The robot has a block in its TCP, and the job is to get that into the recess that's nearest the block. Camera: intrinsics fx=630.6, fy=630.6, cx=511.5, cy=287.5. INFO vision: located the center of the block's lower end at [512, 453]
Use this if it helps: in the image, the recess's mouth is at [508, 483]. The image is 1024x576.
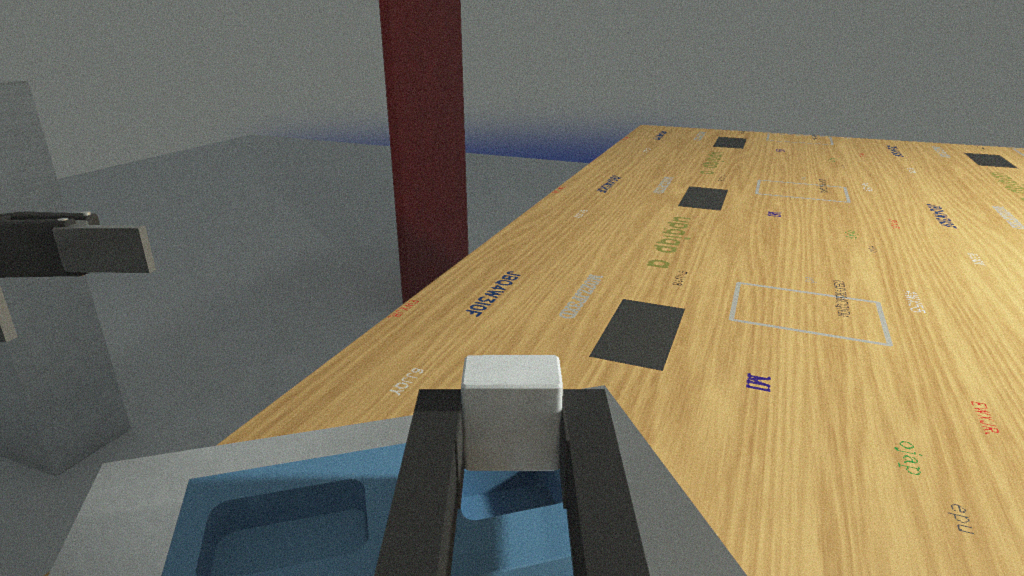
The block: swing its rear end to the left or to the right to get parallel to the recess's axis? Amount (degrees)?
0 degrees
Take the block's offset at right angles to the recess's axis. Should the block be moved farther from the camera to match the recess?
Yes
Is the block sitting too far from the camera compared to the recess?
No
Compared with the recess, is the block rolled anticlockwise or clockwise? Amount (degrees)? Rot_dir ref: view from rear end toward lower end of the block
15 degrees clockwise
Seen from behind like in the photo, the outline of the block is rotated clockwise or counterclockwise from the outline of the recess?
clockwise
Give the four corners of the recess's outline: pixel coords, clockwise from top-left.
[451, 470], [546, 453], [568, 498], [464, 518]
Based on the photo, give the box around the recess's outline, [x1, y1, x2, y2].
[451, 453, 568, 518]
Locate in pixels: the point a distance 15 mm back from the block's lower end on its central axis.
[511, 411]
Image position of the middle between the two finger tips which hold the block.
[512, 418]
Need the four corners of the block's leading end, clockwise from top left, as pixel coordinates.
[470, 436], [554, 436], [557, 470], [466, 470]
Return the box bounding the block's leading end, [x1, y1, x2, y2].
[466, 436, 557, 470]
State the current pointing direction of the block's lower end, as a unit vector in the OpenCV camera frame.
[0.00, 0.92, 0.40]
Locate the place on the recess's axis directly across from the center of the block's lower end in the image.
[508, 442]
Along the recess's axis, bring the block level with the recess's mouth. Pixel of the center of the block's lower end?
[512, 495]
